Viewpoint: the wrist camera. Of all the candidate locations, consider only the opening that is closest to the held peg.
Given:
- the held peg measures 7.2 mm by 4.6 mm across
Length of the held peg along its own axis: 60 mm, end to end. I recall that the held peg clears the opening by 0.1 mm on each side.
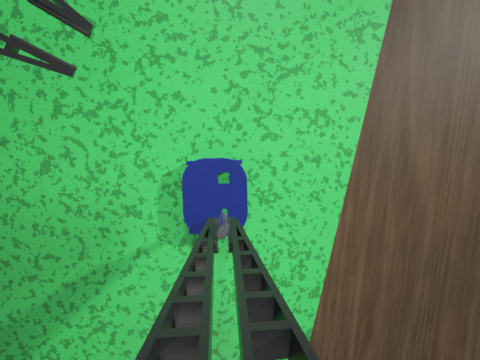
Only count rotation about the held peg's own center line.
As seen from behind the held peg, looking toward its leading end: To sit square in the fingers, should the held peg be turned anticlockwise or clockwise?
Anticlockwise
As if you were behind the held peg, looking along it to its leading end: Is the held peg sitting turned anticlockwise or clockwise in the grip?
Clockwise
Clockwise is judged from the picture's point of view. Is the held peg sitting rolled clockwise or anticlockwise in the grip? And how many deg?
23° clockwise
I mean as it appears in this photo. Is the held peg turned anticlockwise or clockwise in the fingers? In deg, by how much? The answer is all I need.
23° clockwise
